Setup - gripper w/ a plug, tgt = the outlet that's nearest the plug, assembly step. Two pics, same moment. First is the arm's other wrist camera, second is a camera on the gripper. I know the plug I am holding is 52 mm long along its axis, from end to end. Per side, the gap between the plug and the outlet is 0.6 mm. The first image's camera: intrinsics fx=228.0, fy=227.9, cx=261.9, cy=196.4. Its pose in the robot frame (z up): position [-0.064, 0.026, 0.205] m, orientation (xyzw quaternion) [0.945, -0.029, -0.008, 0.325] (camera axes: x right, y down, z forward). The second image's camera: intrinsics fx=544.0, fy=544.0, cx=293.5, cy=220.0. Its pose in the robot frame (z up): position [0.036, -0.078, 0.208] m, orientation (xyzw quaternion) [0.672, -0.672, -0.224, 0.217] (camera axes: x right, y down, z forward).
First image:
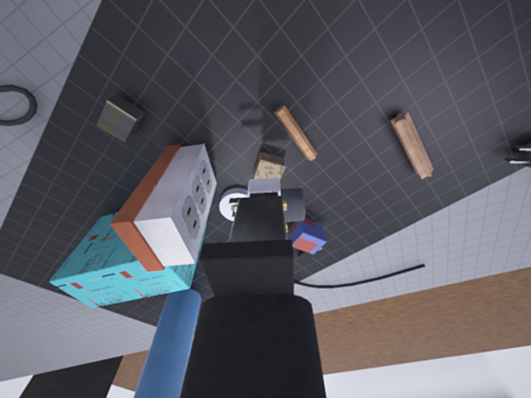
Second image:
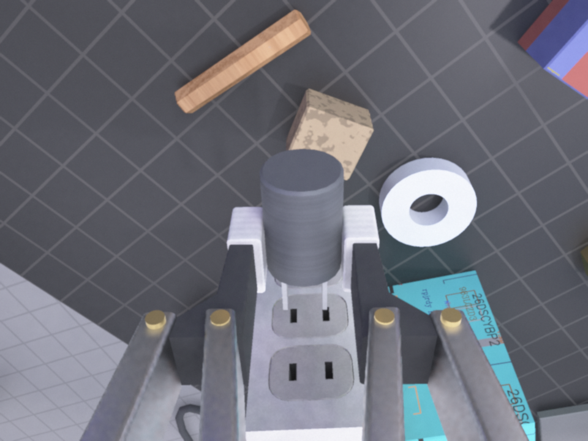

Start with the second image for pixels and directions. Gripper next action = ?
Swing the plug's back end 2.9 degrees left, pivoting on its tip. Shift the plug 6 mm toward the camera. Then push it straight in.
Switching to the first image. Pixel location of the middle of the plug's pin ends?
(230,208)
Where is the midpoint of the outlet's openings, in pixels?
(192,217)
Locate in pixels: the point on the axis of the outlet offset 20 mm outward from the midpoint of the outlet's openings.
(219,214)
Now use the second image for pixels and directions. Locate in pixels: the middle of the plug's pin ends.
(305,303)
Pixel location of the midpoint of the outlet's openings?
(310,371)
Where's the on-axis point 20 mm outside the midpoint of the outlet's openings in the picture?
(306,332)
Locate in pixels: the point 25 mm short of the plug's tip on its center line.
(303,245)
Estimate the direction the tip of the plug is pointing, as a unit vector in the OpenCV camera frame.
[0.03, 0.79, 0.61]
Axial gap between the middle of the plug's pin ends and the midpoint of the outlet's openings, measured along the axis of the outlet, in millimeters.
28 mm
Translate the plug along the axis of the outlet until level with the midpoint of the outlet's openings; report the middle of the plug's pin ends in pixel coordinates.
(310,358)
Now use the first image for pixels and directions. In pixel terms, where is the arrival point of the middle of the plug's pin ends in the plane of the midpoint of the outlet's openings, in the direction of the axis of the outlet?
(193,212)
